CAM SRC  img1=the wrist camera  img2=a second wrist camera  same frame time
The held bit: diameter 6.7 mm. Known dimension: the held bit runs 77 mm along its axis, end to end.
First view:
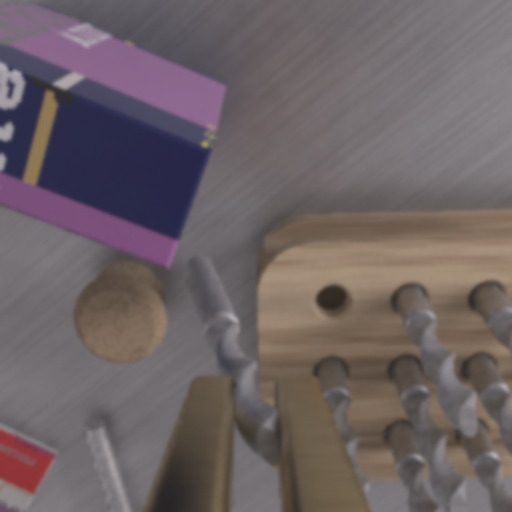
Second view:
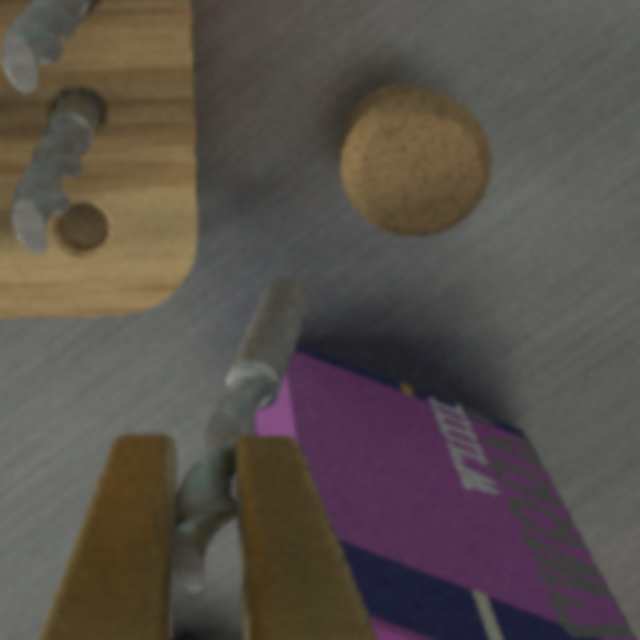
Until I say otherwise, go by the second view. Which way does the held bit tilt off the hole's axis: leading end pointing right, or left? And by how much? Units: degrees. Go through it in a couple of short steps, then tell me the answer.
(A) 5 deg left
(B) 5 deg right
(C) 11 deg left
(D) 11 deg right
Leading end at [286, 297]
50 mm back along its center line: [231, 441]
If it were straight, that would be at [314, 449]
The difference has a component of 82.8 px left
At about 8.98 px/mm, that's 82.8 / 8.98 = 9.2 mm
Its tail end leans asin(9.2 / 50) = 11° that way, so its leading end points right
Answer: D

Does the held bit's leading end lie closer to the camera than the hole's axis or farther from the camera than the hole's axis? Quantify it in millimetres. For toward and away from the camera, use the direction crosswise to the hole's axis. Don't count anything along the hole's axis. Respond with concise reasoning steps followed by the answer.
The second view: leading end at [286, 297], hole at [83, 229]
The first view: leading end at [198, 269], hole at [332, 302]
Let g be the gap along the axis, d the offset away from the second view's camera, and s the offset to the right in the second view
s ≈ 30.5 mm
In the second view it looks 1.5 mm out along the axis: 0.3 g + 0.92 d - 0.24 s = 1.5
In the first view it looks -14.3 mm out along the axis: 0.36 g - 0.89 d - 0.28 s = -14.3
Solving: g = 4.3 mm, d = 8.2 mm
Answer: Farther, 8.2 mm
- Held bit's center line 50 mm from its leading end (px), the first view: [236, 365]
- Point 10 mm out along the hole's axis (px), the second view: [77, 249]
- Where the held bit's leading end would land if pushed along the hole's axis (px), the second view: [284, 287]
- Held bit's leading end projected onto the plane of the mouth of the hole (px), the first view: [199, 263]

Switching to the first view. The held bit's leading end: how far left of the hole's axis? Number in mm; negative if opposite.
29.7

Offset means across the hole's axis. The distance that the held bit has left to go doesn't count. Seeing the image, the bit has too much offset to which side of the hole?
The left
